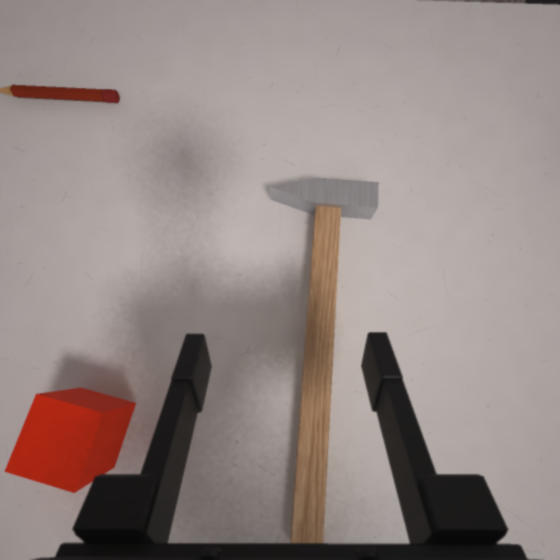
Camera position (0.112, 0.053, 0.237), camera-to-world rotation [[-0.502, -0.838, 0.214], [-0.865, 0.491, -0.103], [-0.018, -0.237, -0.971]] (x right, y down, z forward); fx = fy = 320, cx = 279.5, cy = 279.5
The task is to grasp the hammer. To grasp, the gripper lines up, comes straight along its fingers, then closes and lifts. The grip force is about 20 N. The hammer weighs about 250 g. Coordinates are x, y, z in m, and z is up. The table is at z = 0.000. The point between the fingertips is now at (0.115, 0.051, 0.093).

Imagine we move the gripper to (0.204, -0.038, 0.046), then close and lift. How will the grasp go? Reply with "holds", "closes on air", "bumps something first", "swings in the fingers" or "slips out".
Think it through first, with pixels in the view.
Open fingertips: (282, 166) and (384, 164)
Their height above the table: 0.046 m
Way in: clear.
Between the pads: nothing. They close 0.030 m to the side of it.
Answer: closes on air

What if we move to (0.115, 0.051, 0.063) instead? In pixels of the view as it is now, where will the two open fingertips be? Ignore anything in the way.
(222, 352) and (350, 351)

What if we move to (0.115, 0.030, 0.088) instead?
(252, 327) and (400, 325)

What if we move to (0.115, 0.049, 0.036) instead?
(234, 350) and (345, 349)

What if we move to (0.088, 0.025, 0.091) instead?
(290, 374) and (447, 373)

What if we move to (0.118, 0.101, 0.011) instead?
(170, 386) and (270, 385)

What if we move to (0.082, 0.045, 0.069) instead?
(262, 404) and (401, 403)

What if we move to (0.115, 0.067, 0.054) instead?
(200, 366) and (324, 365)

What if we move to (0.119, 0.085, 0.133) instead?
(76, 391) and (294, 390)
